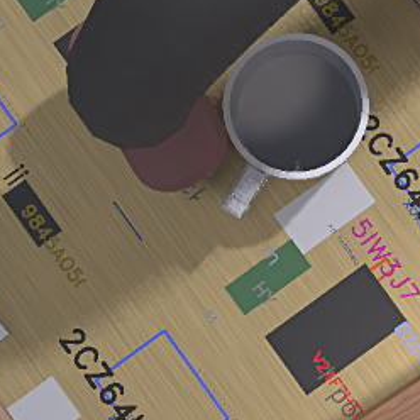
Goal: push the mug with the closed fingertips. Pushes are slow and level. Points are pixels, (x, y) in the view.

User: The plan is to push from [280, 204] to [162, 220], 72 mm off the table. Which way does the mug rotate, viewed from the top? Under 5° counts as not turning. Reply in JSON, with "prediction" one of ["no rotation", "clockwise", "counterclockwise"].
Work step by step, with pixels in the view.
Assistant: In the view, it goes mostly left.
The center of mass is at [290, 120].
The push's line passes below the center of mass.
Pushing left, below the center of mass, turns it clockwise.
Answer: {"prediction": "clockwise"}
